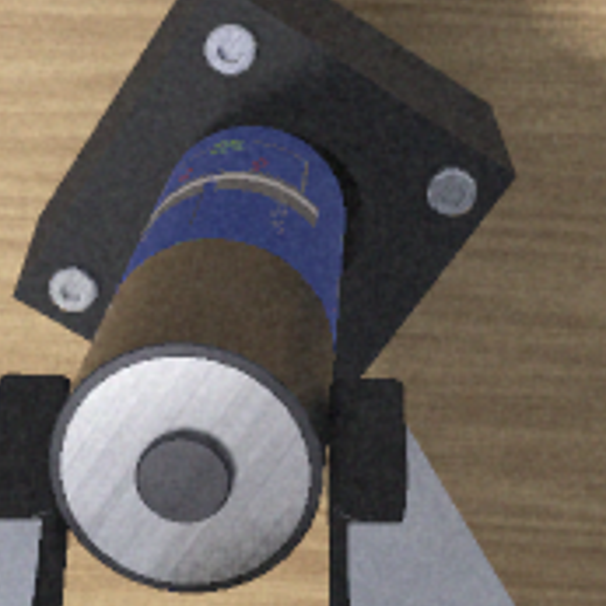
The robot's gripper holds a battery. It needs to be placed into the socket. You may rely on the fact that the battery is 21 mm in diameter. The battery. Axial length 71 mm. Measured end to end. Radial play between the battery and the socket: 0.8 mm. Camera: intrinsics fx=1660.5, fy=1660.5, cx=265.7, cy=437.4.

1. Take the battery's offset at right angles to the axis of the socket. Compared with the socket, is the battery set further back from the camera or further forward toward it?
Further forward
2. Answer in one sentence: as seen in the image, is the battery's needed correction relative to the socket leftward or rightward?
Its needed correction is rightward.
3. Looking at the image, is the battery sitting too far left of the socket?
Yes
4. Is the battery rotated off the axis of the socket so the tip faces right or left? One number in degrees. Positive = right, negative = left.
4
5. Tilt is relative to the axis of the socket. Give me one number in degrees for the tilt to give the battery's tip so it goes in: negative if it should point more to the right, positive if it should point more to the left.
+4°
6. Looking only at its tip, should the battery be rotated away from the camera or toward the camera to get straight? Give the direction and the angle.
Toward the camera, 6°
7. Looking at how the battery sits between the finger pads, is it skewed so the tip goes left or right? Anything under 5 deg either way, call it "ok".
ok
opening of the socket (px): [269, 222]
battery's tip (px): [253, 216]
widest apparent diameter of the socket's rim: 190 px
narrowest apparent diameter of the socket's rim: 176 px
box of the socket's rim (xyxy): [175, 131, 364, 308]
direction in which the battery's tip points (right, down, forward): [0.07, -0.40, 0.91]
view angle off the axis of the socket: 22 deg
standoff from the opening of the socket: 7.6 mm
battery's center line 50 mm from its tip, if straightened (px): [246, 429]
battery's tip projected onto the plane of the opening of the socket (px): [253, 192]
